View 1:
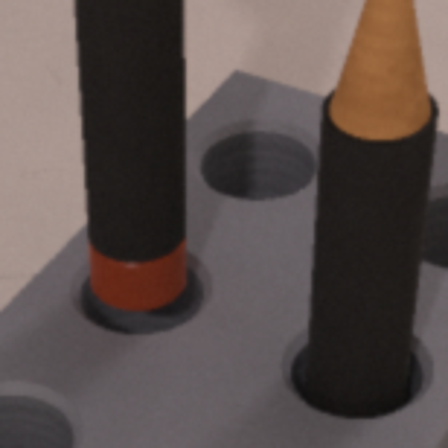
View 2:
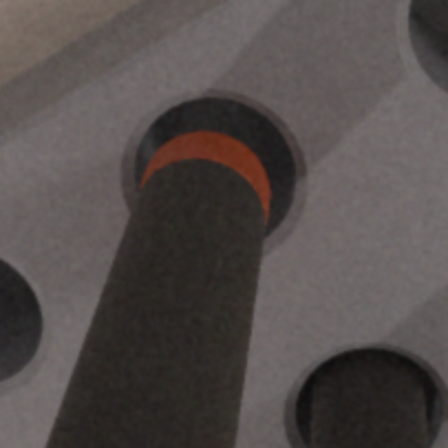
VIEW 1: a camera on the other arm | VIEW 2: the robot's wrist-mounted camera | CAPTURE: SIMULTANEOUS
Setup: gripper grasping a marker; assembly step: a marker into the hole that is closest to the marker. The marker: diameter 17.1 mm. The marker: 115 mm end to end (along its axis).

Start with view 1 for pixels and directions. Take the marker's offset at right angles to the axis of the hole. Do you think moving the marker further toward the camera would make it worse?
Yes
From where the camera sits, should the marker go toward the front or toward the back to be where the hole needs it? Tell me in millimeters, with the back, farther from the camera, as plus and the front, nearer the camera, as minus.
+1.0 mm
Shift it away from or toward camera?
Away
